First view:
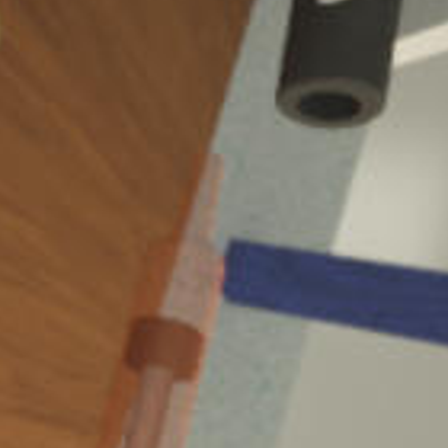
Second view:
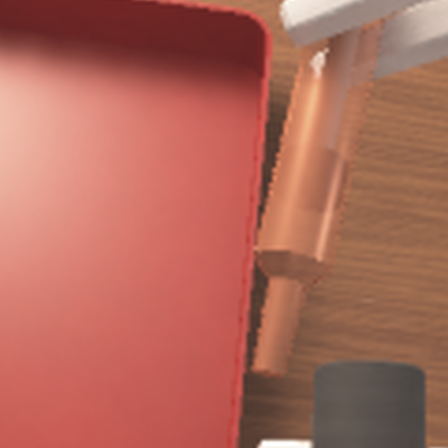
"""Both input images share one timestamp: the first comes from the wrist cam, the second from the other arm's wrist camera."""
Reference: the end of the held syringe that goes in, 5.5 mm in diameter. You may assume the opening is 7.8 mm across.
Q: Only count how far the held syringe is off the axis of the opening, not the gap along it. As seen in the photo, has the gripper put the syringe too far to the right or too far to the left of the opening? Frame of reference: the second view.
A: It has put it too far to the left.
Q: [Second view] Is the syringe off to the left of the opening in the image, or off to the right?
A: It's off to the left.
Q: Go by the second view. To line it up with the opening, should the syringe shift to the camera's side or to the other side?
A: the camera's side
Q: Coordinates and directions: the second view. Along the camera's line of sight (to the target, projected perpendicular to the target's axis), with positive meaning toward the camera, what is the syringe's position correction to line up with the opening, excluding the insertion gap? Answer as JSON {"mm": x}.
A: {"mm": 16.5}
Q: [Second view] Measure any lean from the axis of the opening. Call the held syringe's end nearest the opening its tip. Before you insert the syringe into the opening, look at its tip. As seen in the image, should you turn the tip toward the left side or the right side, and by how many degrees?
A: The right side, 9.5 degrees
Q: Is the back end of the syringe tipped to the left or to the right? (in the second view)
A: right
